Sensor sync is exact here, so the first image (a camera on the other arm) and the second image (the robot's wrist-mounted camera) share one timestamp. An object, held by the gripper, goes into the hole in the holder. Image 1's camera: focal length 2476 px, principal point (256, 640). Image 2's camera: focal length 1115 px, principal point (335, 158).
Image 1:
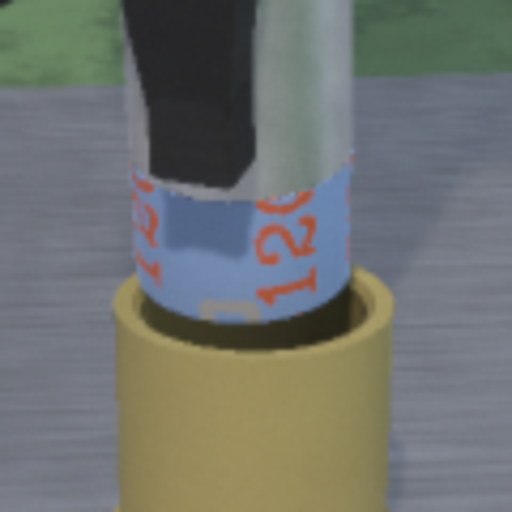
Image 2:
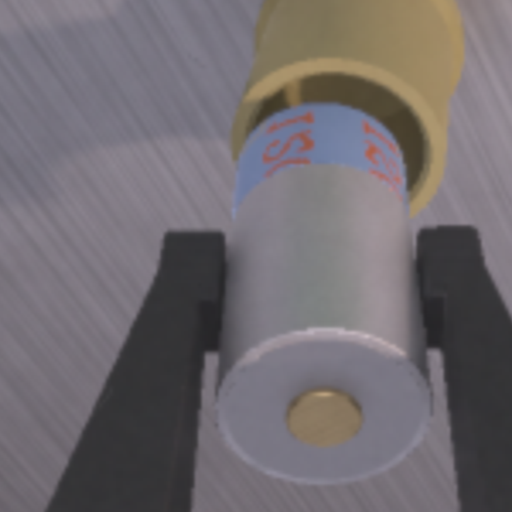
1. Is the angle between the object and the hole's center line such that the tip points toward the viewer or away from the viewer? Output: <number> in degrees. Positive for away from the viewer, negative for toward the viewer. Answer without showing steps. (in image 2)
+3
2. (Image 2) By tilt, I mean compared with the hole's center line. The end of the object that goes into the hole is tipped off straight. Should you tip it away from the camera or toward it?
toward
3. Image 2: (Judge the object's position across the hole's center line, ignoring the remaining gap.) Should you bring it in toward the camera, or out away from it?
In toward the camera
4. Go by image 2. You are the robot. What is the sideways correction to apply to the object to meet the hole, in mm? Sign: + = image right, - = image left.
+1.8 mm
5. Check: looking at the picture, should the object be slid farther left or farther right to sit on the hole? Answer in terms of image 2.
Farther right
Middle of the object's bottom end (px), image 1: (243, 269)
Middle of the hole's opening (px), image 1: (253, 301)
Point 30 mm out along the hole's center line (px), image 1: (254, 58)
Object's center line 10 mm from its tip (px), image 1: (241, 195)
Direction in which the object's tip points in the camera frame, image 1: [0.02, 0.78, 0.63]
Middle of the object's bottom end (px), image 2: (320, 173)
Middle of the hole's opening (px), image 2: (337, 152)
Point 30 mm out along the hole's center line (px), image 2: (311, 278)
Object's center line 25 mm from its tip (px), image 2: (322, 277)
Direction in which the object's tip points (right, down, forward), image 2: [-0.02, -0.55, 0.83]
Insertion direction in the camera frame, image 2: [0.12, -0.57, 0.82]
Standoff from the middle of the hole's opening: 2.9 mm
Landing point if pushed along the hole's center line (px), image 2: (322, 163)
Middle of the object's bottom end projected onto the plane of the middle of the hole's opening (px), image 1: (243, 291)
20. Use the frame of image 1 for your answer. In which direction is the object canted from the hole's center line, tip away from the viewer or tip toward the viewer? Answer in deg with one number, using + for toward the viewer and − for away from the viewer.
-8
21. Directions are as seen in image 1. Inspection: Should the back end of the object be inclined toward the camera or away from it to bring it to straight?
The back end should be inclined 8° away from the camera.
